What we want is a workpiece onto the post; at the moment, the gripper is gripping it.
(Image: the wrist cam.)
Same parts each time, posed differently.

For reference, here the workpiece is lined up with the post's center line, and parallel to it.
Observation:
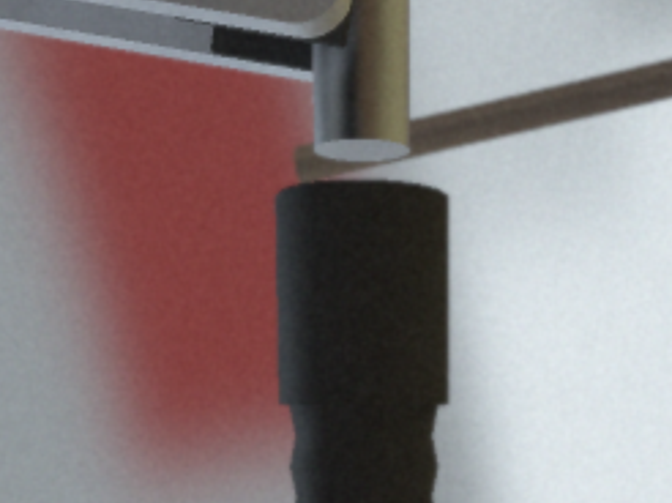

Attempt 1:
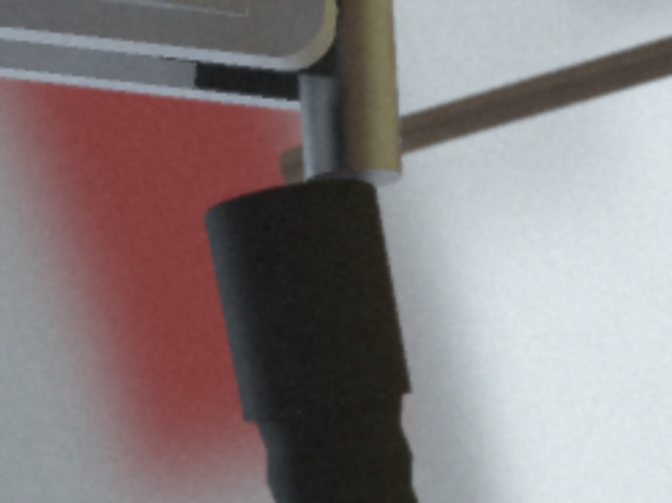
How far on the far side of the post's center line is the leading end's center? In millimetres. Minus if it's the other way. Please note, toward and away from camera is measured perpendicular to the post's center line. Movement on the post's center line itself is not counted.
3.0

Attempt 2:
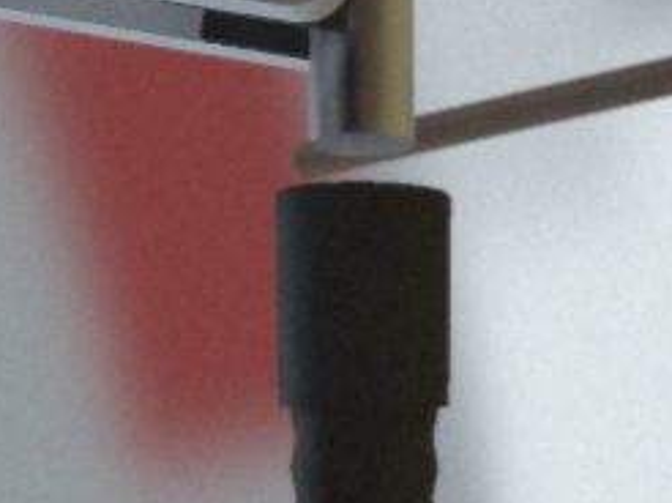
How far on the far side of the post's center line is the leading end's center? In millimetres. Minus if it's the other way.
7.9
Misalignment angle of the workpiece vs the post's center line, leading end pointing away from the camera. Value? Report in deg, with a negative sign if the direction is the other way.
-2

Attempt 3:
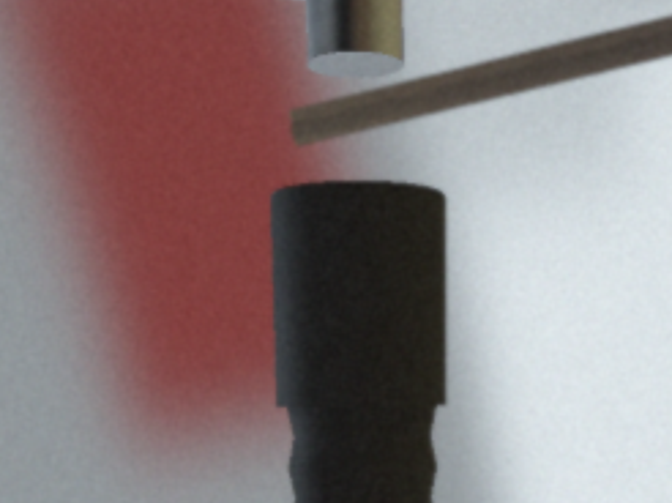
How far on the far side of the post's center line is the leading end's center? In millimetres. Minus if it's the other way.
-2.4
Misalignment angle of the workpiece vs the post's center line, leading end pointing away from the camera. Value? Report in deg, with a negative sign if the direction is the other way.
0

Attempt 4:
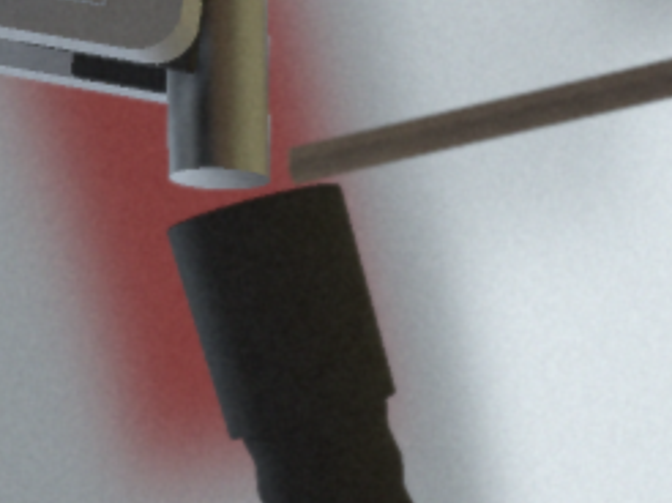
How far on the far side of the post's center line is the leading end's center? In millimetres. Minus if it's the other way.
0.1
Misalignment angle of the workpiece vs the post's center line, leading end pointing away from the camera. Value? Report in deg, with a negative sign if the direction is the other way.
-4

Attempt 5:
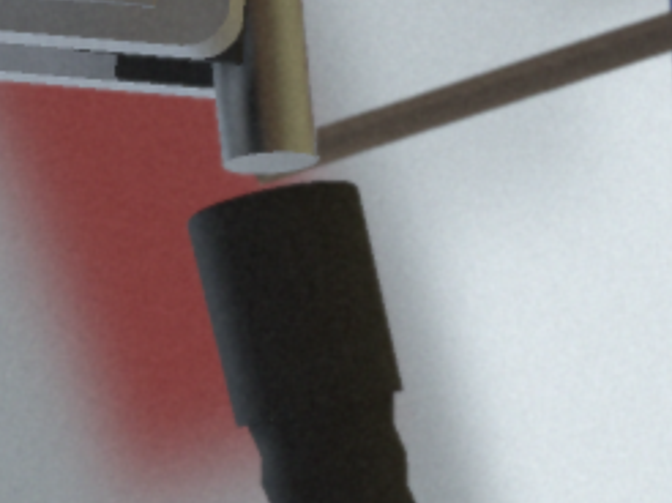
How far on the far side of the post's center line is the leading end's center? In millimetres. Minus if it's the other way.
-2.9
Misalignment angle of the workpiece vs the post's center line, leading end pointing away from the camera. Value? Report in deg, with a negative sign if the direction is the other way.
0

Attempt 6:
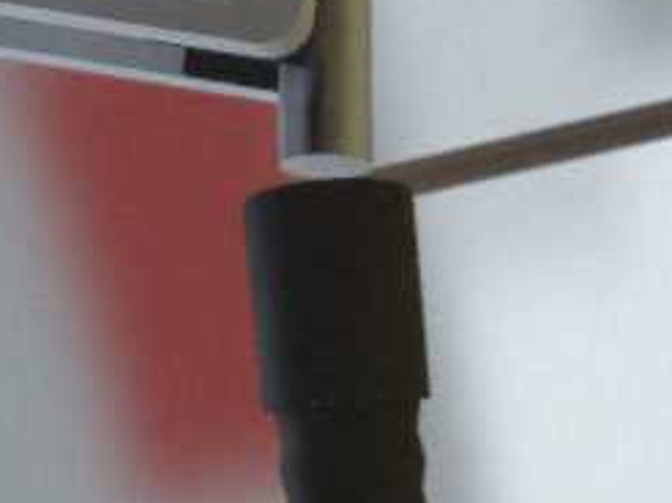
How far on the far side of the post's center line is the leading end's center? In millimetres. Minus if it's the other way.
-3.2

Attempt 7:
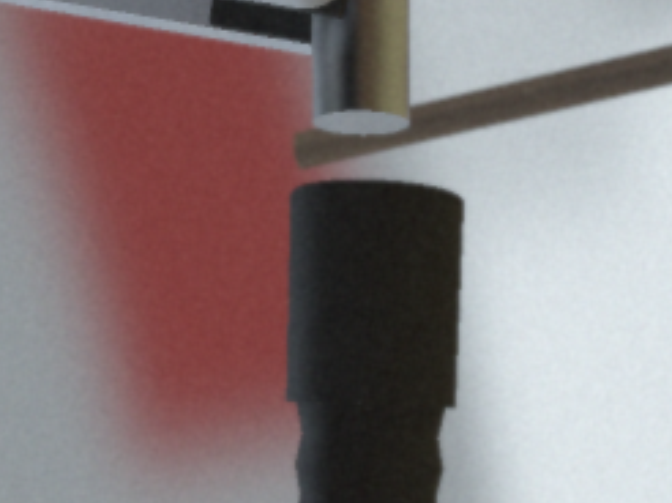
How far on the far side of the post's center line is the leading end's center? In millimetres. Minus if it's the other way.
0.1
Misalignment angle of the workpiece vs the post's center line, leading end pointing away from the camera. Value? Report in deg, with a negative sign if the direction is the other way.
1
